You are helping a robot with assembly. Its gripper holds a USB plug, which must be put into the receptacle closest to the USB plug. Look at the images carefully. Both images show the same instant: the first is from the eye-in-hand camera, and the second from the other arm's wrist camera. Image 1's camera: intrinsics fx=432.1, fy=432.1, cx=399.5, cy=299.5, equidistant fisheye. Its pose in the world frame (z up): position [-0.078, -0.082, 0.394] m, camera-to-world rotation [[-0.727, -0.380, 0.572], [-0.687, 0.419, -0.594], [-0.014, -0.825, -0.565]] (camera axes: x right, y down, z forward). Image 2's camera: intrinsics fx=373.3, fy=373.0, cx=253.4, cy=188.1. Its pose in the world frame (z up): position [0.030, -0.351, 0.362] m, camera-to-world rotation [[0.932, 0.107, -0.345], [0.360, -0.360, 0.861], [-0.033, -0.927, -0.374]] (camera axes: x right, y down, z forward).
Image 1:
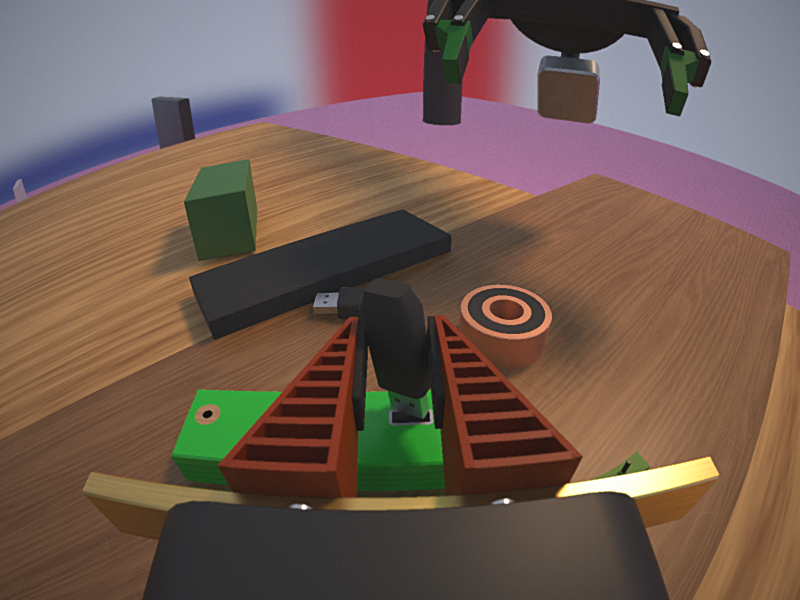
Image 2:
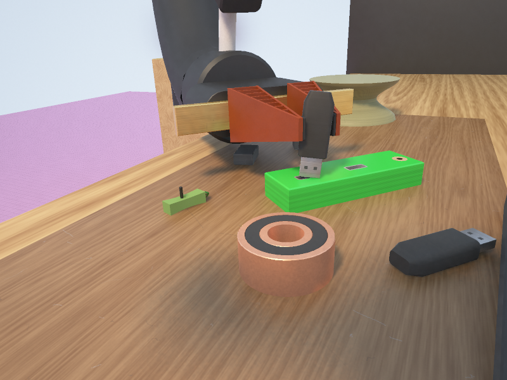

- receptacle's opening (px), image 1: x=410, y=417
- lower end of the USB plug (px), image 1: x=410, y=409
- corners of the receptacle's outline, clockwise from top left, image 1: x=391, y=411, x=429, y=410, x=430, y=422, x=391, y=423
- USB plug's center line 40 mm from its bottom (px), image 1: x=391, y=311
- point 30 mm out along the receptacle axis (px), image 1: x=411, y=347
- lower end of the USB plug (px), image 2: x=309, y=176
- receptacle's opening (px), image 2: x=306, y=176
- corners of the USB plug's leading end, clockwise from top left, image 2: x=298, y=174, x=319, y=176, x=319, y=178, x=298, y=176
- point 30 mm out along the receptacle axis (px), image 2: x=307, y=125
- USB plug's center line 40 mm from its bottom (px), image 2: x=318, y=106
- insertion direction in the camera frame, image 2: [0.03, 0.93, 0.37]
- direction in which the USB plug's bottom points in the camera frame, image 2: [-0.08, 0.94, 0.32]
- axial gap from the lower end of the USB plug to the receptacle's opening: 0.9 mm
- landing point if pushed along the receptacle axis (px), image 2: x=309, y=177
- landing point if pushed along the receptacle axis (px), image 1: x=410, y=410
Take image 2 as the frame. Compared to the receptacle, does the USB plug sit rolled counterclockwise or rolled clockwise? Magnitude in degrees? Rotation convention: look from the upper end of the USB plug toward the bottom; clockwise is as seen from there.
clockwise, 31°
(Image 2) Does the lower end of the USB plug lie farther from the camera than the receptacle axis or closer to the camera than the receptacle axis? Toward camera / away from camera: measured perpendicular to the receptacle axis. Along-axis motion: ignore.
closer
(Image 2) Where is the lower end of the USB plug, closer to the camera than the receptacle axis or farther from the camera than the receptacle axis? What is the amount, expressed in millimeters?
closer, 2.3 mm
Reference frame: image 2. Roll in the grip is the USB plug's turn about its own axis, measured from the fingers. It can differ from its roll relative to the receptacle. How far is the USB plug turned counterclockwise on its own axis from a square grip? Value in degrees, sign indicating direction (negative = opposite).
-31
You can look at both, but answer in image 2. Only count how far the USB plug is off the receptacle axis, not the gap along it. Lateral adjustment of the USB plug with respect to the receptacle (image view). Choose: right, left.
Left
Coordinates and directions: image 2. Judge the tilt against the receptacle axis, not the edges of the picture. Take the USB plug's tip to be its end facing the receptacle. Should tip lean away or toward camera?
away
